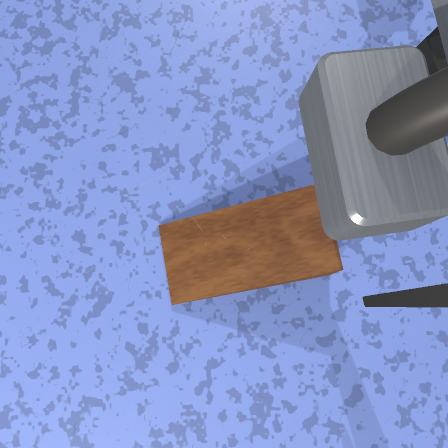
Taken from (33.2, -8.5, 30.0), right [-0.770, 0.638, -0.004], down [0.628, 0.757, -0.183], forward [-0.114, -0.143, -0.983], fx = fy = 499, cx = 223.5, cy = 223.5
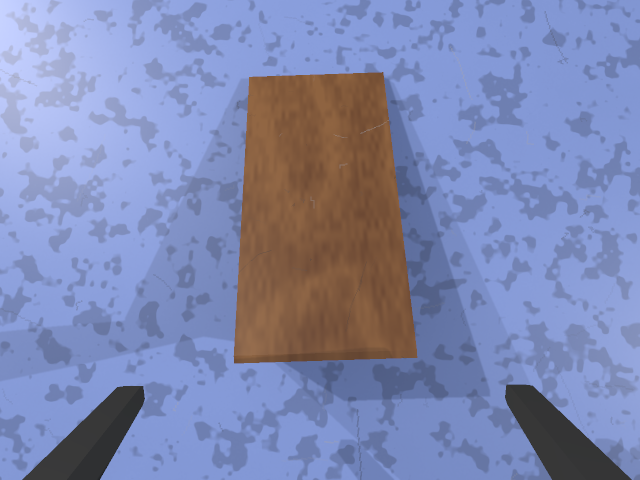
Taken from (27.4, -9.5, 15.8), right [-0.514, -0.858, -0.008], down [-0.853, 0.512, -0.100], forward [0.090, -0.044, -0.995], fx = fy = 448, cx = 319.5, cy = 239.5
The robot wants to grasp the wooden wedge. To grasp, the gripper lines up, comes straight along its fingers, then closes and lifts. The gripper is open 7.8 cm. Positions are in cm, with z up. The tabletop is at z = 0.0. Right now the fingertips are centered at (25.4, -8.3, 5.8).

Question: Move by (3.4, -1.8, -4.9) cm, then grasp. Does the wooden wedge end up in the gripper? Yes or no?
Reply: Yes

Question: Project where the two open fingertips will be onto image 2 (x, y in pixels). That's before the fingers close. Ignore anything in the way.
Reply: (201, 237) and (435, 236)
